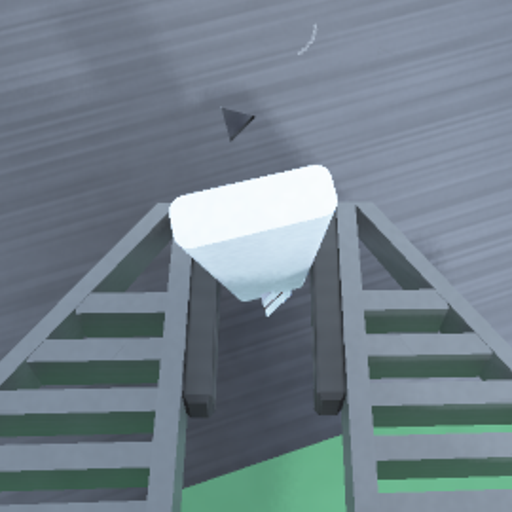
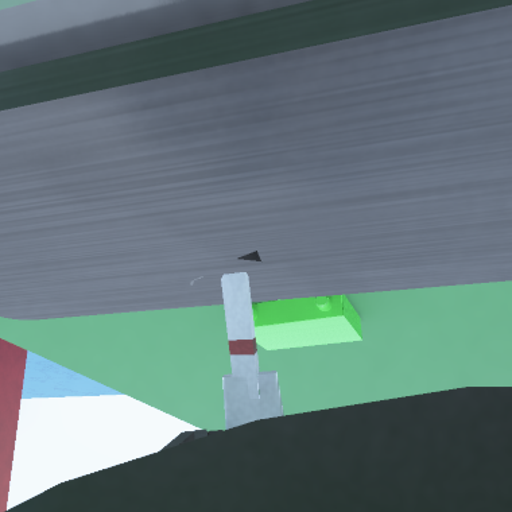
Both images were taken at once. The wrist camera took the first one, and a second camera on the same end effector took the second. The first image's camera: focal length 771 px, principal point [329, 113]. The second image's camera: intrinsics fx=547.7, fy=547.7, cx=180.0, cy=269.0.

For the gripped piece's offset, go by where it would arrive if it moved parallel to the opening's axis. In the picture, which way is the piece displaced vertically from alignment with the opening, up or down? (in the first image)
Down

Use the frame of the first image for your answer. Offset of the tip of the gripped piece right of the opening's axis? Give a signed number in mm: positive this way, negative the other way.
4

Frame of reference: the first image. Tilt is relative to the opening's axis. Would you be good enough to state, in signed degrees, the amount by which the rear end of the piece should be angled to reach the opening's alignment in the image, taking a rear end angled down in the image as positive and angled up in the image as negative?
+22°

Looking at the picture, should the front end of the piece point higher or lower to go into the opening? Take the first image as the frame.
higher
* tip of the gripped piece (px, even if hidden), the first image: [273, 299]
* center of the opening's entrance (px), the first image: [236, 122]
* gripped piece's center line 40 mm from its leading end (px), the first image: [260, 235]
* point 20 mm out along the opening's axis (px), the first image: [245, 128]
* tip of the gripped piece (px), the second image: [237, 272]
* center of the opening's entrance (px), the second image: [251, 257]
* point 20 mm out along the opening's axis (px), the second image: [255, 366]
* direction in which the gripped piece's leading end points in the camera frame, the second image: [-0.11, -0.99, 0.03]
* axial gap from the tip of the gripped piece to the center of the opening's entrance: 12 mm
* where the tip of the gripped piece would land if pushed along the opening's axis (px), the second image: [235, 194]
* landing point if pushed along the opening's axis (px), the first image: [264, 276]
